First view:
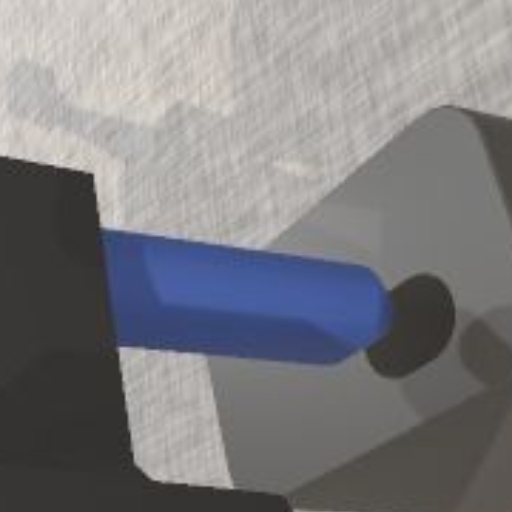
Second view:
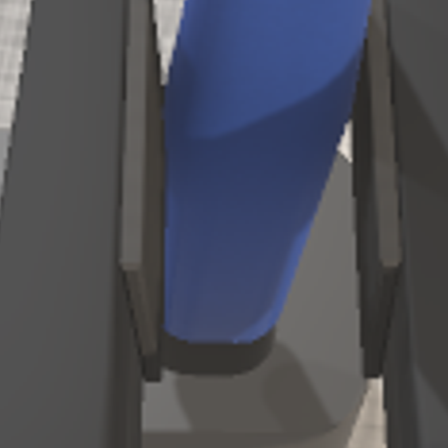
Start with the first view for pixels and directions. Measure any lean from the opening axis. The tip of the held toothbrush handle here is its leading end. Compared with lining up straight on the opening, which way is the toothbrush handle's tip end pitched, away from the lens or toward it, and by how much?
Away from the lens, 4°
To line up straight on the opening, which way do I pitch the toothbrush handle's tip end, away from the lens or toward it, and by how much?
Toward the lens, 4°
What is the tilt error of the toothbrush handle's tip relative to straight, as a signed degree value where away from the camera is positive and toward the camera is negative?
+4°
